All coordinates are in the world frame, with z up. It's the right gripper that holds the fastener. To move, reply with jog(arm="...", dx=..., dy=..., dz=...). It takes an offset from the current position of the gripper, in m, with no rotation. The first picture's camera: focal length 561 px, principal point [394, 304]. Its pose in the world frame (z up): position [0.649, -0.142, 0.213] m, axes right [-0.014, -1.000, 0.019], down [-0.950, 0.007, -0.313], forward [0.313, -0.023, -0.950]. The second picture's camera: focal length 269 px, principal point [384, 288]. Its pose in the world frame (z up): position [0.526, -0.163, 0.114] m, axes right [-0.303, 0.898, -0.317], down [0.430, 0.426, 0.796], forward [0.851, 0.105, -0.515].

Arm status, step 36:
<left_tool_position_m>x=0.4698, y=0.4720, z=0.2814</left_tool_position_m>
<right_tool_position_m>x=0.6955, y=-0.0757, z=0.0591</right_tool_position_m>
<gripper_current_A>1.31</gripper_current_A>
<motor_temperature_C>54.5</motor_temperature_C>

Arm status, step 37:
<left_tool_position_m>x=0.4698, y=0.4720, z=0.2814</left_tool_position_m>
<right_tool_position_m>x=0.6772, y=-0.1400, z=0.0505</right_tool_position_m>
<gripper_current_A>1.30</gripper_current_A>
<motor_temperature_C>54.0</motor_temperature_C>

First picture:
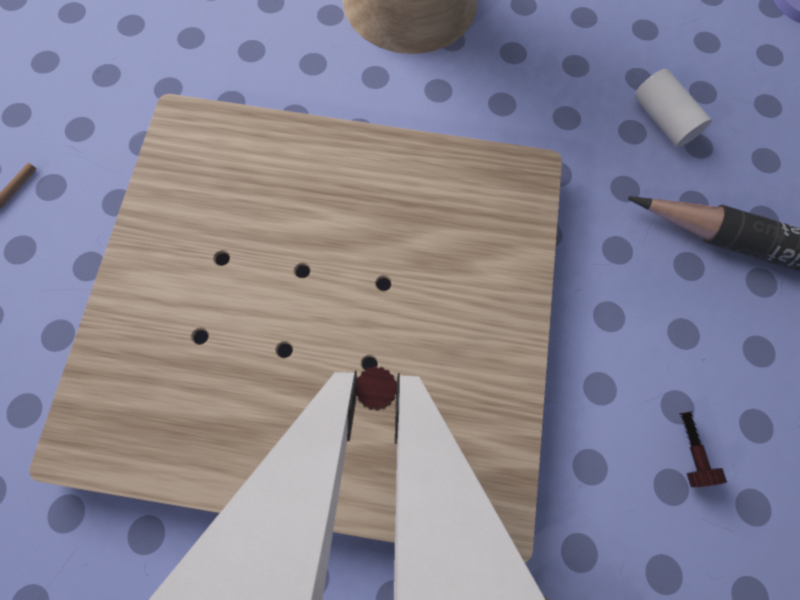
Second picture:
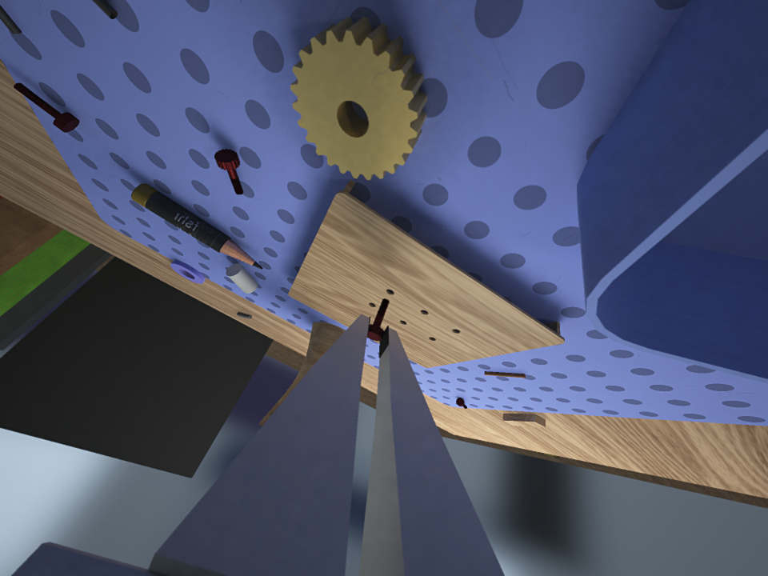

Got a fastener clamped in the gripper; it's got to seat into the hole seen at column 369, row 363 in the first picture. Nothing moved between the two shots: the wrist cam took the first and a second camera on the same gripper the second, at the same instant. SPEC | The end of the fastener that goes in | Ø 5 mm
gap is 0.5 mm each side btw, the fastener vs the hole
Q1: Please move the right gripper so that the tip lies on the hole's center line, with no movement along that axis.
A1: jog(arm="right", dx=0.0158, dy=0.0028, dz=0.0000)
